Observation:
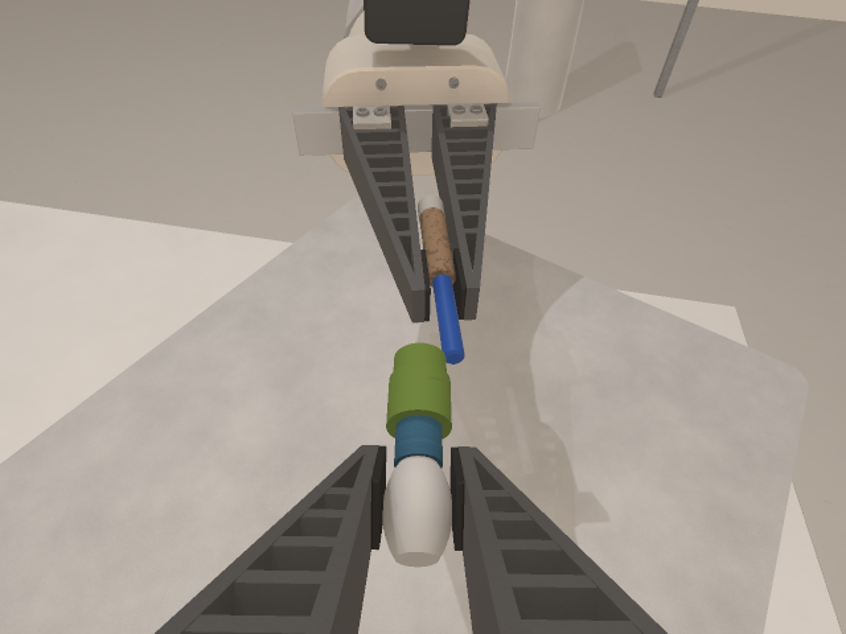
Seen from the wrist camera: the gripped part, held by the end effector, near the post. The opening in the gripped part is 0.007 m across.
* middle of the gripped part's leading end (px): (420, 358)
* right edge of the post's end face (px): (462, 358)
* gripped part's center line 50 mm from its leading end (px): (417, 534)
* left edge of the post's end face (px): (446, 360)
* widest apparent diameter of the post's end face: 16 px
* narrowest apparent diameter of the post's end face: 10 px
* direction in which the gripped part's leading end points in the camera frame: [0.01, -0.73, 0.68]
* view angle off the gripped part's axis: 52°
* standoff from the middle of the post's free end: 3.2 mm
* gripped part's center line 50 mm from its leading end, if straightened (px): (437, 532)
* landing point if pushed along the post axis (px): (419, 350)

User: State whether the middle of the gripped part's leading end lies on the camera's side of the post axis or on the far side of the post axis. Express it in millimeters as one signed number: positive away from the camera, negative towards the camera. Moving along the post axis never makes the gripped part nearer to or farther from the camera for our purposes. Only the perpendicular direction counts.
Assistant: -6.2

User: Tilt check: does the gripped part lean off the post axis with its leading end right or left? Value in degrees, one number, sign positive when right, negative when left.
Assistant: 5

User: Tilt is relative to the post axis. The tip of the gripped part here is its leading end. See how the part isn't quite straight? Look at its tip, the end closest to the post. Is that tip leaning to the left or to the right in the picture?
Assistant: Right

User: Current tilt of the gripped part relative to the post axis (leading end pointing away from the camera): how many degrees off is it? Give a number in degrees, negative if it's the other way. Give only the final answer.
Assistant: 0
